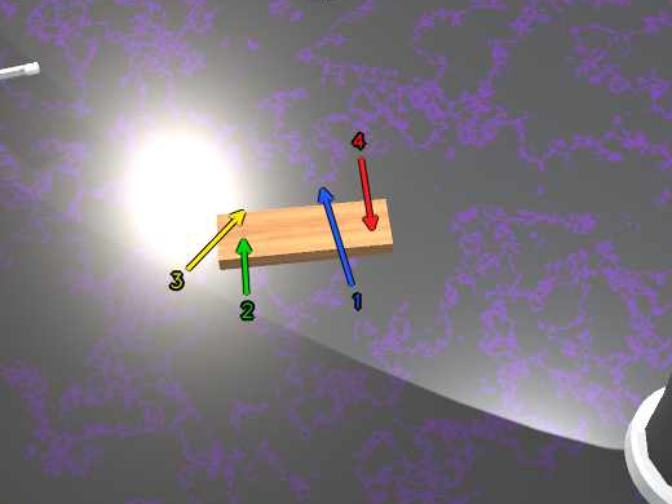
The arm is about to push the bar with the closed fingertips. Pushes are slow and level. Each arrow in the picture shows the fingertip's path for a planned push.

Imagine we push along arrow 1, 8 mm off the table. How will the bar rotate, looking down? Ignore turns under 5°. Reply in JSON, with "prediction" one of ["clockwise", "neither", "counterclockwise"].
{"prediction": "counterclockwise"}

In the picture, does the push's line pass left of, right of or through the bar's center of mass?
Right of it

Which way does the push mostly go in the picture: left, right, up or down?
up

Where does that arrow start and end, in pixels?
From [351, 284] to [322, 190]
